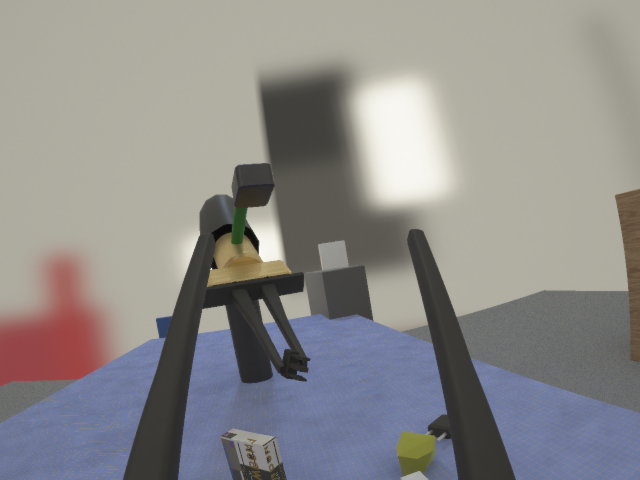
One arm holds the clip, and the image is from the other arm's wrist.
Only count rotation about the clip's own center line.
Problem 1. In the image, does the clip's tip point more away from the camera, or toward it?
Toward

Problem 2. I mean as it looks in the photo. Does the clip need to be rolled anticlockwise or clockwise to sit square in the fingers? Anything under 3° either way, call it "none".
Anticlockwise
